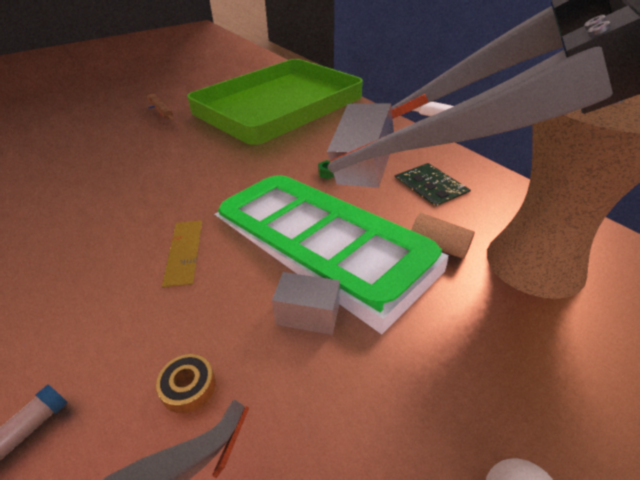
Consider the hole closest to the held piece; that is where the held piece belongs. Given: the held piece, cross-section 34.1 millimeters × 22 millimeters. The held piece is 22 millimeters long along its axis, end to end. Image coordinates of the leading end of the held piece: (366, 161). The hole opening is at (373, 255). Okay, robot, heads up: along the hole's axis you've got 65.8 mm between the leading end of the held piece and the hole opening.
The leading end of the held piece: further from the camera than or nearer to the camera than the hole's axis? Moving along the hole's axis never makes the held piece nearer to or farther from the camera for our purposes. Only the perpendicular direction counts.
Nearer
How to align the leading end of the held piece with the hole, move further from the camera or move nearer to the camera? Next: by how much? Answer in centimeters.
Further, 0.17 cm
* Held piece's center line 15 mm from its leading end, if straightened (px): (366, 133)
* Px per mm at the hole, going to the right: 1.6
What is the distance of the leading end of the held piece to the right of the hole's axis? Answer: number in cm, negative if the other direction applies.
-0.45
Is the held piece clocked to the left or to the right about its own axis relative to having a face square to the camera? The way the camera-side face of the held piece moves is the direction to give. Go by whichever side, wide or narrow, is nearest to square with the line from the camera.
Left
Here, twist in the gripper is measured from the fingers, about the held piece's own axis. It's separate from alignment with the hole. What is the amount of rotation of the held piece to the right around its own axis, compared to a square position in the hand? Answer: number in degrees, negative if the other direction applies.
-1
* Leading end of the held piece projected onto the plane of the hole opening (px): (366, 257)
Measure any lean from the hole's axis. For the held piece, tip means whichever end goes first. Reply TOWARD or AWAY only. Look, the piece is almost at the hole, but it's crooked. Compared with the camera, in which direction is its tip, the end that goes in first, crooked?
AWAY
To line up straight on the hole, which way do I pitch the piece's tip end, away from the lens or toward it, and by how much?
Toward the lens, 16°
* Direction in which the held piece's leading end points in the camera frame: [0.24, 0.56, 0.79]
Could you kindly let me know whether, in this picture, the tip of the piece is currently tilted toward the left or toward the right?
The tip is tilted toward the right.
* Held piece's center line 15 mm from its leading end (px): (362, 139)
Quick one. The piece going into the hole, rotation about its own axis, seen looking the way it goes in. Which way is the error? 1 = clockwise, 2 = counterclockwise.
2
